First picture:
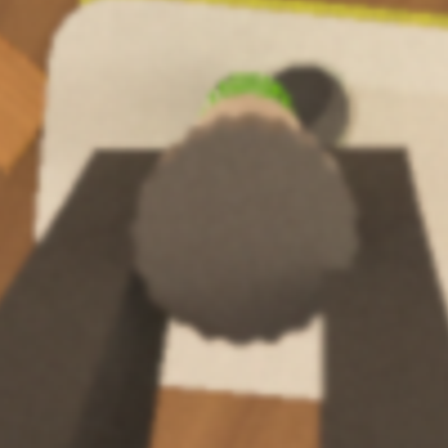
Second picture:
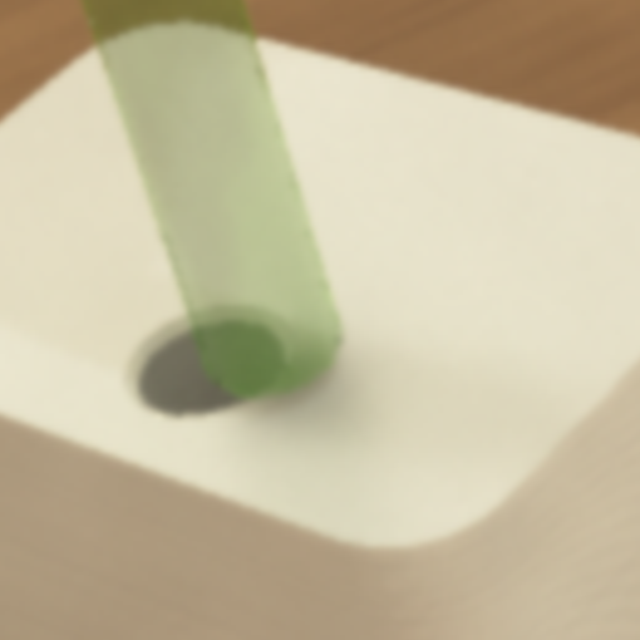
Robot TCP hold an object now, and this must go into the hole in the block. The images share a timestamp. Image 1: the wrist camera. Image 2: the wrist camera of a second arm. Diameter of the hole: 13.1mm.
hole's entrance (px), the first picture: [303, 111]
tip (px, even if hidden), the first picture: [247, 114]
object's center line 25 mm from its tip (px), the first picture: [247, 132]
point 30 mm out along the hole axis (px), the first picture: [314, 132]
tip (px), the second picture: [276, 356]
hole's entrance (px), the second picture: [208, 359]
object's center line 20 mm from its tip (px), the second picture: [215, 166]
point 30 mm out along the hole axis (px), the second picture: [113, 74]
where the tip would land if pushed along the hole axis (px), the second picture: [282, 375]
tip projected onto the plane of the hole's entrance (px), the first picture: [247, 113]
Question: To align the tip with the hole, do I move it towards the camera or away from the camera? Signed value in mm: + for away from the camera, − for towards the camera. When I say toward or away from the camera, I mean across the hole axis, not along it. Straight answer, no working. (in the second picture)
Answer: +5.5
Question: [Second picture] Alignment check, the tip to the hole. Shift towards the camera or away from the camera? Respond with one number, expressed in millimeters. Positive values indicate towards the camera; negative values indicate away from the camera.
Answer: -5.5
